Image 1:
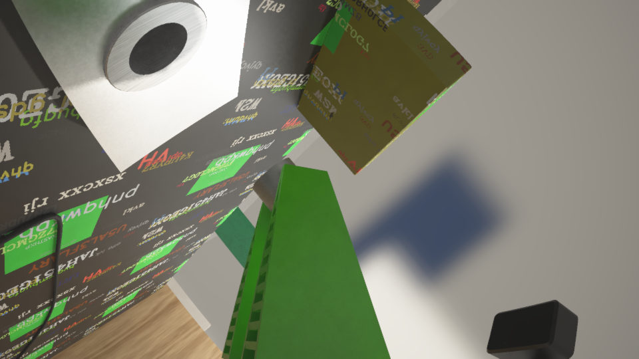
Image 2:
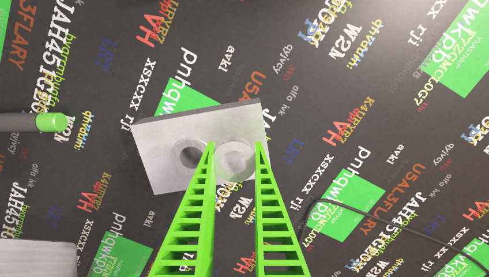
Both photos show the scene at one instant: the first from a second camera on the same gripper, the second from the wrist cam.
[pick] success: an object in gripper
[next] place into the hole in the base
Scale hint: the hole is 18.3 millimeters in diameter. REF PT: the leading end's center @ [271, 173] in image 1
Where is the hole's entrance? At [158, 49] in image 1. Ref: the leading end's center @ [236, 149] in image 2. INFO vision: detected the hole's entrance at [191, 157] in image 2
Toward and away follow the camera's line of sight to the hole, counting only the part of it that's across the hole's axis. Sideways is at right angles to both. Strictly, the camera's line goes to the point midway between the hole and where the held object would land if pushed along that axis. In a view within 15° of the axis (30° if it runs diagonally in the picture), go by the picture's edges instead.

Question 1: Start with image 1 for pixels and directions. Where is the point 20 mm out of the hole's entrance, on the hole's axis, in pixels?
[197, 100]
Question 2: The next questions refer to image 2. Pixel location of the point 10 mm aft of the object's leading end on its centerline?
[235, 156]
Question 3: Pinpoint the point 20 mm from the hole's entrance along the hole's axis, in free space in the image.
[185, 169]
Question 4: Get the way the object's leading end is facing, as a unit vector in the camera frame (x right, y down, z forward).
[0.00, -0.34, 0.94]
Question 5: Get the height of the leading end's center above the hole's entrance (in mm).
39 mm
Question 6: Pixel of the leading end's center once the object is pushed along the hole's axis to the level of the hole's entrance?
[238, 130]
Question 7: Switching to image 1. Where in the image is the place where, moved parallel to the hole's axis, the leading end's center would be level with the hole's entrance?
[207, 94]
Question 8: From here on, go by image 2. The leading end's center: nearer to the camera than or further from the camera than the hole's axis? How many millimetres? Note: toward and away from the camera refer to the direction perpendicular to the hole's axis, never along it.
nearer, 33 mm
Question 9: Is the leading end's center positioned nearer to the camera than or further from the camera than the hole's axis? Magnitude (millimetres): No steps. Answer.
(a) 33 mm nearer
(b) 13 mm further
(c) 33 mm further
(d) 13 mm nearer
a
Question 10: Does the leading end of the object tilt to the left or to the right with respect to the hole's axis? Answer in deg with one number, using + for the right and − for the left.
1
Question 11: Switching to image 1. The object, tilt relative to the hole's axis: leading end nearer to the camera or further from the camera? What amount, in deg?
further, 1°
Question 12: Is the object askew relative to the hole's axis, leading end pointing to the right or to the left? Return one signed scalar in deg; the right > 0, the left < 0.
0
